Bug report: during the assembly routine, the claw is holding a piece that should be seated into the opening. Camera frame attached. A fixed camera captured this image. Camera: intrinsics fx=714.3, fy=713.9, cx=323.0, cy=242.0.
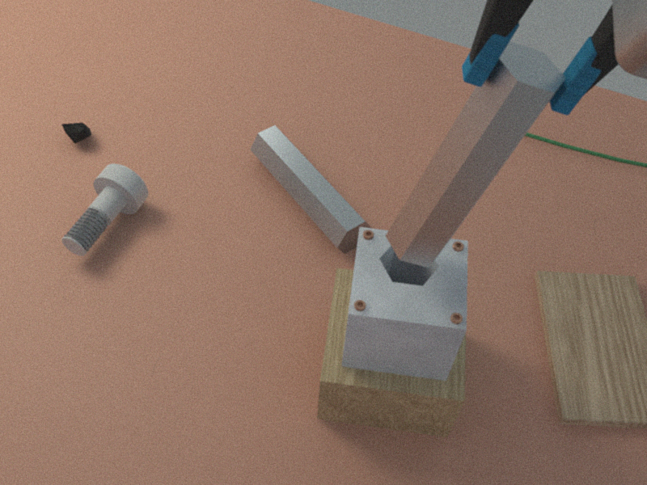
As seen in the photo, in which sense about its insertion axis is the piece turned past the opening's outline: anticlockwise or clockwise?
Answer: anticlockwise
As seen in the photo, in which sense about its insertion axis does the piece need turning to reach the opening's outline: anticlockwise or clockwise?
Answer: clockwise
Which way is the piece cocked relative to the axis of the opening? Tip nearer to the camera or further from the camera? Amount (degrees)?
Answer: 7.6° nearer
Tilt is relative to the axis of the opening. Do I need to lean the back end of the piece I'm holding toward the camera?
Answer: Yes.
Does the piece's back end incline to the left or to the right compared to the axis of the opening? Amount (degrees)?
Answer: 14.5° right
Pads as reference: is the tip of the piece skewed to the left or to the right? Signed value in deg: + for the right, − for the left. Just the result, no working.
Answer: 0.0
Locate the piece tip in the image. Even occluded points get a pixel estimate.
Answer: [413, 243]
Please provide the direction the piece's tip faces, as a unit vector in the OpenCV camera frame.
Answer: [-0.31, 0.61, 0.73]
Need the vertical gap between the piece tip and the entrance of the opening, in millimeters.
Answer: 17.5
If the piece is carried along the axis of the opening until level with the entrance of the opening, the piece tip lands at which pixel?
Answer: [409, 262]
